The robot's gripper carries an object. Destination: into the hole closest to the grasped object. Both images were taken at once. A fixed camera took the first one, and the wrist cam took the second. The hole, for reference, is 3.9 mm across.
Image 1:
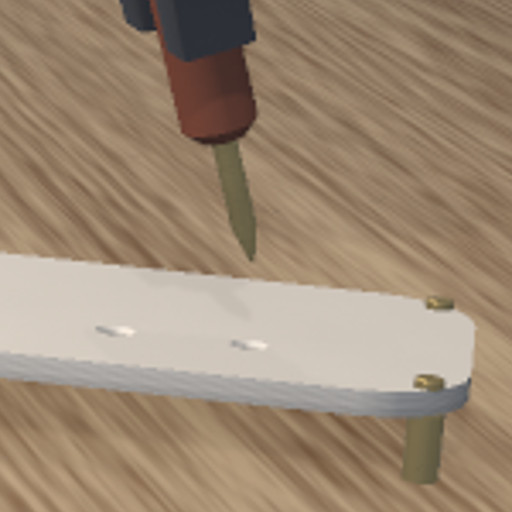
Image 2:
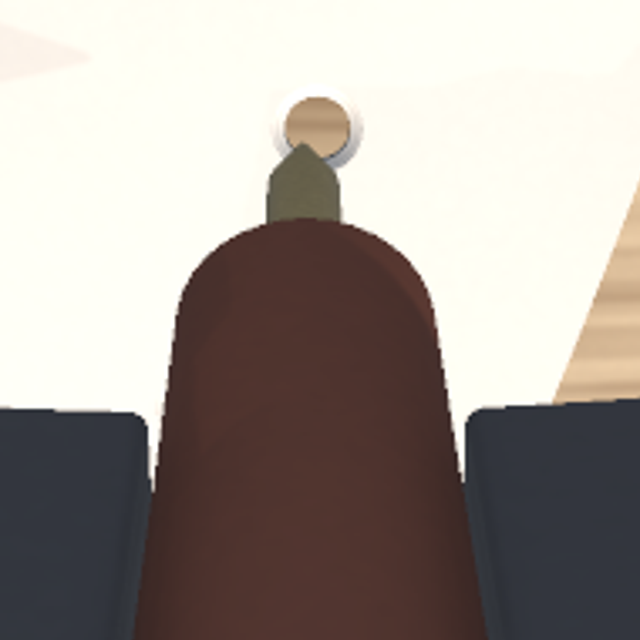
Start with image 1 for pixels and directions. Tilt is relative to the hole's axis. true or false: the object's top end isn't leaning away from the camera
true
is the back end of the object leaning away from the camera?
no
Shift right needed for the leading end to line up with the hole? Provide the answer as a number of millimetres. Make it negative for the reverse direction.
0.5
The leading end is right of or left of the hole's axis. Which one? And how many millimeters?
left, 0.5 mm
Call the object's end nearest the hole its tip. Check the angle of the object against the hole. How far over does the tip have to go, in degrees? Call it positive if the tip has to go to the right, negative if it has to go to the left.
-18°
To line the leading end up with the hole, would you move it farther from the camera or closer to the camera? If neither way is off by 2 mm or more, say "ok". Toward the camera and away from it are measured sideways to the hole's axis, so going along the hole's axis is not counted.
ok
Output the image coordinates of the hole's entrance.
(249, 344)
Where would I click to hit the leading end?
(252, 262)
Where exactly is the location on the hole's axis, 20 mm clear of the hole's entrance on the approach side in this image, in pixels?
(262, 200)
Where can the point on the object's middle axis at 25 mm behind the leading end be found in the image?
(211, 88)
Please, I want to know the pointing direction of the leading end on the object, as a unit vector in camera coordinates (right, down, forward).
[0.19, 0.92, 0.35]
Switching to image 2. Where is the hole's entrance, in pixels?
(317, 129)
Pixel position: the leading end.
(303, 147)
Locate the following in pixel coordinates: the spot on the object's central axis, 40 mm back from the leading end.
(309, 619)
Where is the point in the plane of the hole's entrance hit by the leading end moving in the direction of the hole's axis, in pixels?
(304, 134)
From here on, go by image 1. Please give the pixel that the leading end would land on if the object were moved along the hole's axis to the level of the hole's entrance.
(245, 343)
